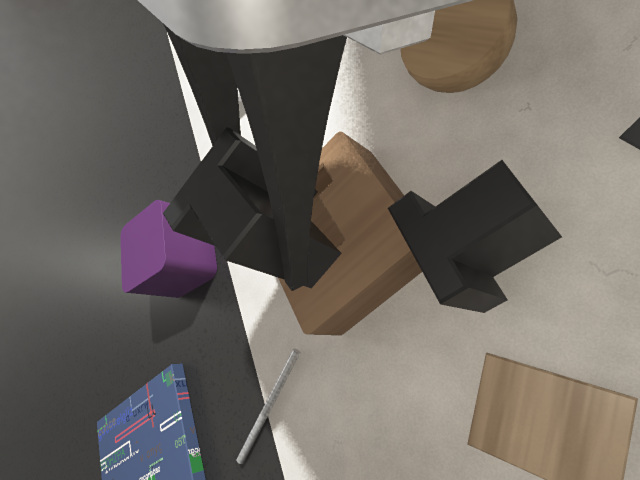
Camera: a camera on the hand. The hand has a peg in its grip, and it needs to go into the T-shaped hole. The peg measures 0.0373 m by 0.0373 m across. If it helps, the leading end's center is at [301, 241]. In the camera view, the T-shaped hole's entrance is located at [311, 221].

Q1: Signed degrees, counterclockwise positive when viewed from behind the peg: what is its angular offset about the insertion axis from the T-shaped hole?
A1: +12
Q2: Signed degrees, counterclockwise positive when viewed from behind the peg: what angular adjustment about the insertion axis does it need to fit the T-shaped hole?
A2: -12
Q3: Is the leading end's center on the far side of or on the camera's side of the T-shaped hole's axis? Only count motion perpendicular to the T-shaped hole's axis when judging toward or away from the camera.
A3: camera's side
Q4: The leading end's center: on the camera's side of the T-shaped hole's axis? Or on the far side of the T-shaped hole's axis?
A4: camera's side
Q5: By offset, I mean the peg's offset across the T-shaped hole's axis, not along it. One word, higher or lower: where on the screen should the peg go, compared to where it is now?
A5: higher
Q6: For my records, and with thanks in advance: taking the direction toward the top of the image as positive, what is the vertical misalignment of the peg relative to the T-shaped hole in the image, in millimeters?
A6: -9 mm
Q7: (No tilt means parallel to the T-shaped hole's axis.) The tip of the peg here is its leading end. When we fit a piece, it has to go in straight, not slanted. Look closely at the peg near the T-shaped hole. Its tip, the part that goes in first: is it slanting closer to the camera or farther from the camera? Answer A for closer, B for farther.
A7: B
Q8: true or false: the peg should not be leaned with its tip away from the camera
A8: true
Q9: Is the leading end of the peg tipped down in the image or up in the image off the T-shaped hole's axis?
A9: down
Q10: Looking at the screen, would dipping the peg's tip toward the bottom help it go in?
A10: No
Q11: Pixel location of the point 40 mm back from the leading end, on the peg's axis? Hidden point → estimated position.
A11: [227, 206]
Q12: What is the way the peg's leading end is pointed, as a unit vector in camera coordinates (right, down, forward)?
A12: [0.55, 0.28, 0.79]
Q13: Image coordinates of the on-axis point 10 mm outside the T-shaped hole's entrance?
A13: [297, 216]
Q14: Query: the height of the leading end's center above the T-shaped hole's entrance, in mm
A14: 20 mm
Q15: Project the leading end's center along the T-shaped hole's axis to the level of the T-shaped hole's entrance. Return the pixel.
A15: [331, 250]
